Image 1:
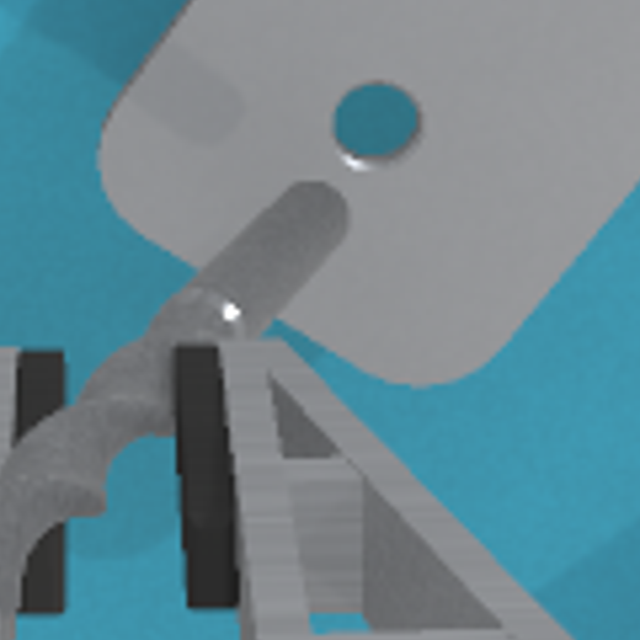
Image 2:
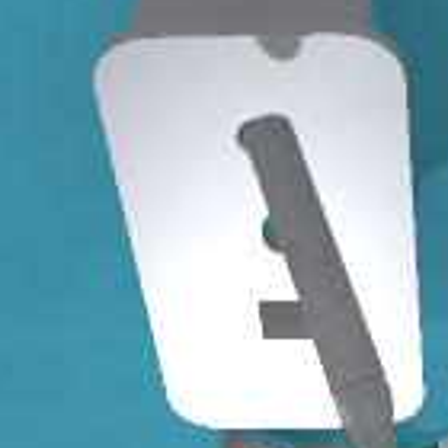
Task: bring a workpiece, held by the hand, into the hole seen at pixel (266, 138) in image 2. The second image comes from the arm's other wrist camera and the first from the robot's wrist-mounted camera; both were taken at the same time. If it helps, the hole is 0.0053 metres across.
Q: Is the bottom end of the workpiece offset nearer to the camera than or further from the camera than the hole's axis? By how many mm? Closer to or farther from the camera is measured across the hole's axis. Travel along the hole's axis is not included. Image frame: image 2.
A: Nearer, 5.8 mm
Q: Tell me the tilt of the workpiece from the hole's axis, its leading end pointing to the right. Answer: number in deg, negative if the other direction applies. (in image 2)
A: -20
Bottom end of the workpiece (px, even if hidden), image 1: [313, 216]
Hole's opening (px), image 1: [375, 126]
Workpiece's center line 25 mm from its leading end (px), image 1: [217, 316]
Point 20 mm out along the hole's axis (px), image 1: [406, 270]
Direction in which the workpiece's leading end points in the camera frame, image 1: [0.27, -0.17, 0.95]
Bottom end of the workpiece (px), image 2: [266, 128]
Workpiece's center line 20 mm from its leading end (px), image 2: [327, 299]
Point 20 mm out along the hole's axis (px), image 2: [247, 310]
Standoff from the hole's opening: 3.8 mm
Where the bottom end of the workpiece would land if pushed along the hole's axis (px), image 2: [269, 97]
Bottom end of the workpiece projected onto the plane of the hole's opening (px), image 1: [310, 189]
